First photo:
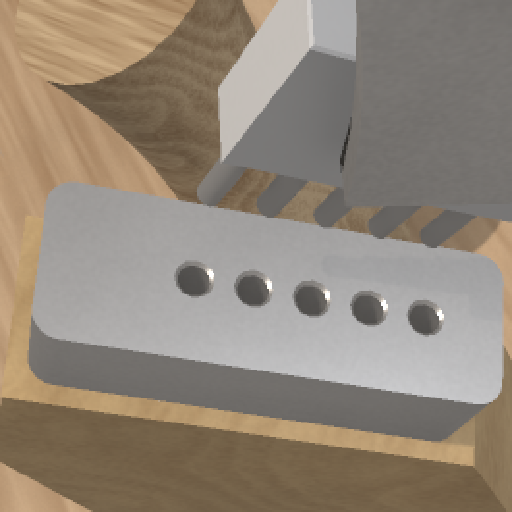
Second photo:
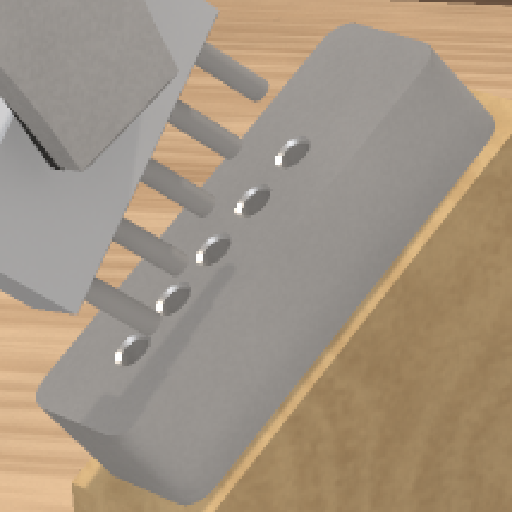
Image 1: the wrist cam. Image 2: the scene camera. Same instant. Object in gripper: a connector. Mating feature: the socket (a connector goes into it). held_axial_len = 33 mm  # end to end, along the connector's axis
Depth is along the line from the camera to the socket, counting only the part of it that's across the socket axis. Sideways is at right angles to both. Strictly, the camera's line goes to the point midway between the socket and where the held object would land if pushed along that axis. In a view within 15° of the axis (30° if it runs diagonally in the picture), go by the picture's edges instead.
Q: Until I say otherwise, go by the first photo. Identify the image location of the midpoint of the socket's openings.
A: (312, 298)

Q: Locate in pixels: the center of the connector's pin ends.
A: (324, 217)

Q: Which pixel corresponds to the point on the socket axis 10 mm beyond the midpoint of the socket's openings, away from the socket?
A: (335, 261)

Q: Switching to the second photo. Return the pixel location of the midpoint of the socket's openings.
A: (213, 249)

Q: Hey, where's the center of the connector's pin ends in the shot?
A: (206, 206)

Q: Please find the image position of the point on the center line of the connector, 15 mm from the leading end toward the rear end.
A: (116, 152)

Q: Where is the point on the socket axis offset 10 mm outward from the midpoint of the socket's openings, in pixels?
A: (165, 200)

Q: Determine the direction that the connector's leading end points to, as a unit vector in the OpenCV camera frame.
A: [0.56, 0.48, 0.67]

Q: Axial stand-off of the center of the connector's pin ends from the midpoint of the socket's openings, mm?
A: 9.1 mm

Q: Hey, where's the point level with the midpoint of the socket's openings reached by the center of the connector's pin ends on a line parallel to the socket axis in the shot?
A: (249, 250)

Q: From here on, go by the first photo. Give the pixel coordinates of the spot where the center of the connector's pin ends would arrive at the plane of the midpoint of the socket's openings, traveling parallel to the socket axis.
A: (304, 253)

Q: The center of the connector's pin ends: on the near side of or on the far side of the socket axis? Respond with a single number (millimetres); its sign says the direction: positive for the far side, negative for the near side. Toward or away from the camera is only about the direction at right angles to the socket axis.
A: 5.4

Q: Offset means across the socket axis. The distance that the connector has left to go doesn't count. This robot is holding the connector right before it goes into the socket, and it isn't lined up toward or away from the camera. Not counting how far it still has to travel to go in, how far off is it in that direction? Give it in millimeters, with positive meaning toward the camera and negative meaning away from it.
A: -5.4 mm

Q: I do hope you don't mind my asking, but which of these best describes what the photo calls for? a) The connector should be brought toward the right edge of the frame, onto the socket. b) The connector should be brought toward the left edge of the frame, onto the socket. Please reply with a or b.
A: a

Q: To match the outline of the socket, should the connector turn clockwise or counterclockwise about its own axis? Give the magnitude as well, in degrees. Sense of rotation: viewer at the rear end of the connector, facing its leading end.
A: Clockwise, 7.3 deg

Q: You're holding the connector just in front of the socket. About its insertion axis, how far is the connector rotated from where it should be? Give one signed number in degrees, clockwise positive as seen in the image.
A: -7.3°

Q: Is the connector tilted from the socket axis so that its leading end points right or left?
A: Left

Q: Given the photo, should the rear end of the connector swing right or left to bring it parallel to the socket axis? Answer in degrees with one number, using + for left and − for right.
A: 11.4
